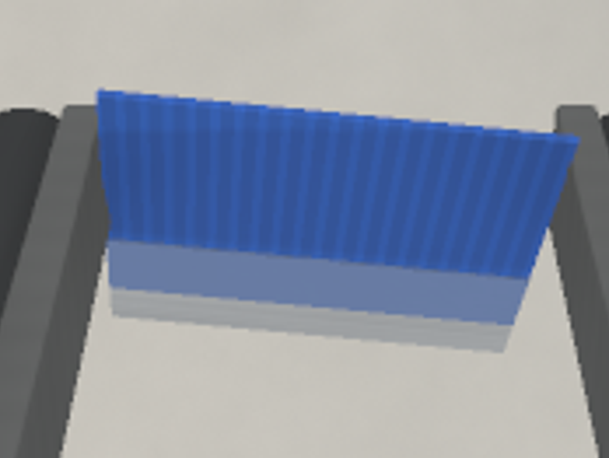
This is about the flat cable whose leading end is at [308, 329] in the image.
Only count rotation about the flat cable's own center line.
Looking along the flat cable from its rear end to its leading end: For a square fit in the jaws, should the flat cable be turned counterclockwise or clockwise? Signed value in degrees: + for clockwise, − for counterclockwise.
-4
